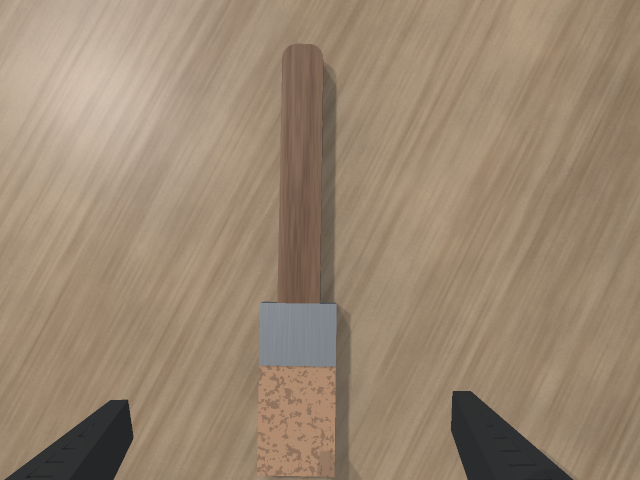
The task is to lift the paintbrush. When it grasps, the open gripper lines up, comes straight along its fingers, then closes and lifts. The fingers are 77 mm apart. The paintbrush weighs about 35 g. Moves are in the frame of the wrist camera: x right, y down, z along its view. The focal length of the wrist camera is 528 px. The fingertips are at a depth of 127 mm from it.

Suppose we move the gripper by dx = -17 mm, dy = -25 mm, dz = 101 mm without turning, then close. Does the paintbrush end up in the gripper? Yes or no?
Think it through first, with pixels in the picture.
Open fingertips: [176, 282] and [354, 277]
Their height above the table: 10 mm
Way in: clear.
The fingers overlap it by 4 mm from their tips.
Width at the pads: 17 mm
Once gripped, the pads press on it head-on.
Weight: about 35 g
Center of mass: [299, 282]
The pads can hold that.
Answer: Yes

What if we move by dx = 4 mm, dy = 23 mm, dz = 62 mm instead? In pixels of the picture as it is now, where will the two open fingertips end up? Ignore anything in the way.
[204, 425] and [420, 420]
